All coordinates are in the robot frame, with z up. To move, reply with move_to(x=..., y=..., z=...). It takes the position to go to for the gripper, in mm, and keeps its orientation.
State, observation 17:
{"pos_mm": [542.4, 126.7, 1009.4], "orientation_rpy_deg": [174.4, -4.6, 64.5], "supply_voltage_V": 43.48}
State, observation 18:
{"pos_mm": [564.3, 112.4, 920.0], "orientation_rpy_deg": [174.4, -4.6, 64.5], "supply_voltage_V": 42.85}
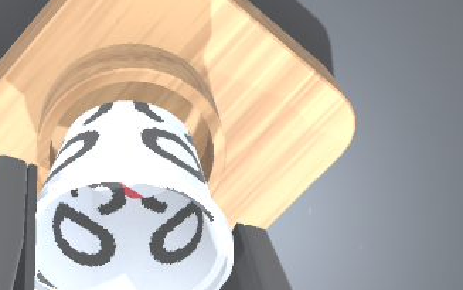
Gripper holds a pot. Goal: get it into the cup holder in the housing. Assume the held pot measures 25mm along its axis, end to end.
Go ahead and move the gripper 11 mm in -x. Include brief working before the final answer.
Now at [564.3, 112.4, 920.0]
Move by [-11.0, 0.0, 0.0]
x: 564.3 - 11.0 = 553.3
y: 112.4 + 0.0 = 112.4
z: 920.0 + 0.0 = 920.0
=> move_to(x=553.3, y=112.4, z=920.0)

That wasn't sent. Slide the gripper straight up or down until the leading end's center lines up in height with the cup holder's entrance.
move_to(x=564.3, y=112.4, z=914.1)
